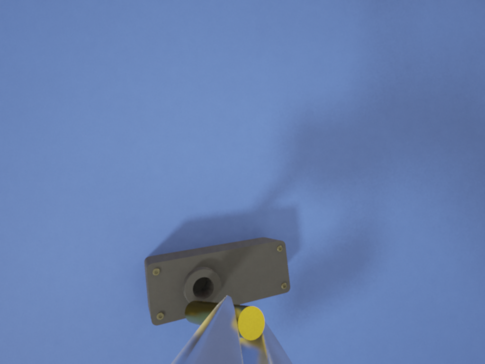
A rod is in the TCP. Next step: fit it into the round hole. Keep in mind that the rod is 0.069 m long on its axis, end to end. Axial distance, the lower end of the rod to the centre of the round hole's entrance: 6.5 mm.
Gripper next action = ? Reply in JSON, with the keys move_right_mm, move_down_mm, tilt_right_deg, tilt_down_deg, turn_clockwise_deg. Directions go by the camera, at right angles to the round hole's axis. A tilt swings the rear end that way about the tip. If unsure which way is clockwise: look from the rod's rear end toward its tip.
{"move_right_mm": 6.7, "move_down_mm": -11.8, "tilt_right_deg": -8, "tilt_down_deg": 13, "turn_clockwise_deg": 0}
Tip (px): [194, 311]
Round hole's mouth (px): [203, 288]
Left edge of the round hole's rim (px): [192, 289]
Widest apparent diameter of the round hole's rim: 23 px
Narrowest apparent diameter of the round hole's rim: 20 px
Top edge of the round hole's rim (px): [203, 277]
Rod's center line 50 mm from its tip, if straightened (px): [218, 347]
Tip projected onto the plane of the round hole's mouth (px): [192, 308]
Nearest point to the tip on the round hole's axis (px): [206, 290]
